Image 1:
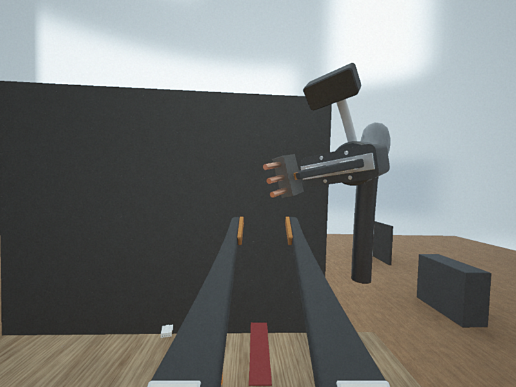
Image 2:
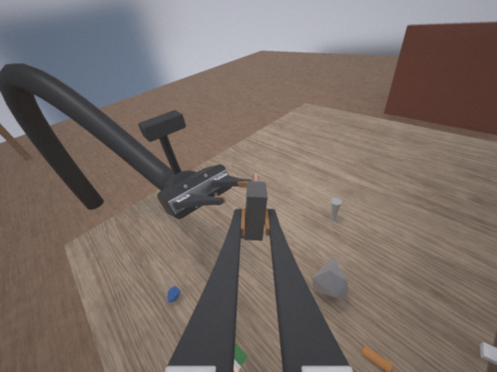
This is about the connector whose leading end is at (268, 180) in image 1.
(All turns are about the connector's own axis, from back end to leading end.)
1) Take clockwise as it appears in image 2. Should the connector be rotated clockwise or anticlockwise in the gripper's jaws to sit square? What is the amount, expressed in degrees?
Anticlockwise, 4 degrees
